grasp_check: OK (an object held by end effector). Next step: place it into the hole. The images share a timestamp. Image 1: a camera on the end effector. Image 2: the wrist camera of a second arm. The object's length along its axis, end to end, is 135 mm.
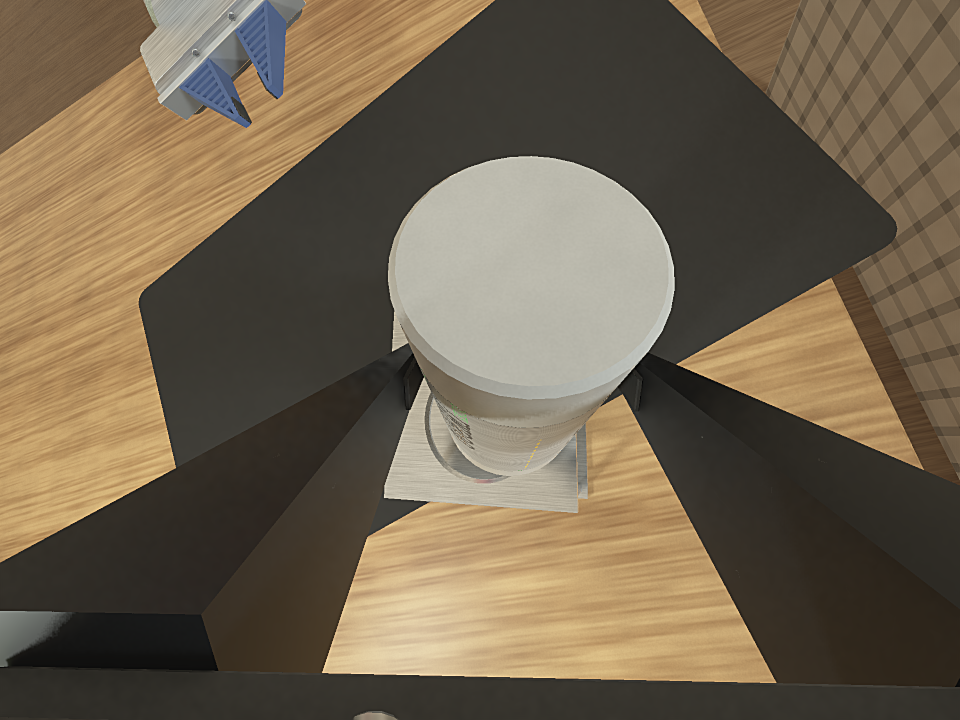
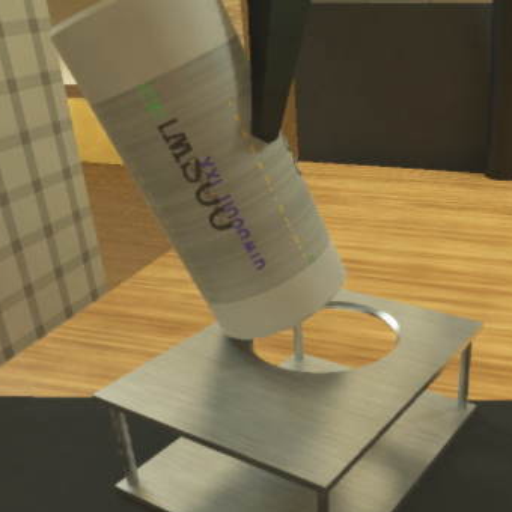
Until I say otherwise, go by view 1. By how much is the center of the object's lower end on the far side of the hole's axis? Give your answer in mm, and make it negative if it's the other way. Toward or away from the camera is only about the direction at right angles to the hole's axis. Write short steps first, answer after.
View 1: leading end at (509, 413), hole at (481, 418)
View 2: leading end at (285, 301), hole at (324, 333)
Let g be the gap along the axis, d the offset away from view 1's camera, and s the offset downward in view 1
s ≈ -4.3 mm
In view 1 it looks -14.2 mm out along the axis: 0.34 g + 0.94 d + 0.02 s = -14.2
In view 2 it looks 15.4 mm out along the axis: 0.88 g - 0.3 d + 0.36 s = 15.4
Solving: g = 12.6 mm, d = -19.6 mm
=> -19.6

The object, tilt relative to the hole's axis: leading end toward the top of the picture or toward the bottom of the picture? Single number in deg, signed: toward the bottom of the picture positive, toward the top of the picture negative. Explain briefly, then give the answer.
Leading end at (509, 413)
50 mm back along its center line: (513, 382)
If it were straight, that would be at (474, 407)
The difference has a component of 29.9 px toward the top of the picture
At about 2.48 px/mm, that's 29.9 / 2.48 = 12.1 mm
Its back end leans asin(12.1 / 50) = 14° that way, so its leading end points toward the bottom of the picture
=> 14

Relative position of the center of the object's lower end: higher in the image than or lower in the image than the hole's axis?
higher

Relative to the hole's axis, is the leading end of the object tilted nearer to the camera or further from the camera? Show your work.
Leading end at (509, 413)
50 mm back along its center line: (513, 382)
If it were straight, that would be at (474, 407)
The difference has a component of 33.0 px nearer to the camera
At about 2.34 px/mm, that's 33.0 / 2.34 = 14.1 mm
Its back end leans asin(14.1 / 50) = 16° that way, so its leading end points further from the camera
=> further
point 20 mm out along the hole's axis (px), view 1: (467, 416)
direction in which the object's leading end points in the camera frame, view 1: [0.02, 0.39, 0.92]
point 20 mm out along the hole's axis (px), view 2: (323, 293)
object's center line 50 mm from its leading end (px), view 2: (234, 204)
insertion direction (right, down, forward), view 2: [0.01, 0.86, 0.50]
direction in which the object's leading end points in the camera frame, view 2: [0.38, 0.79, 0.49]
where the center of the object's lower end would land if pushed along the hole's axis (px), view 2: (286, 325)
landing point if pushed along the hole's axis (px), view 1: (515, 413)
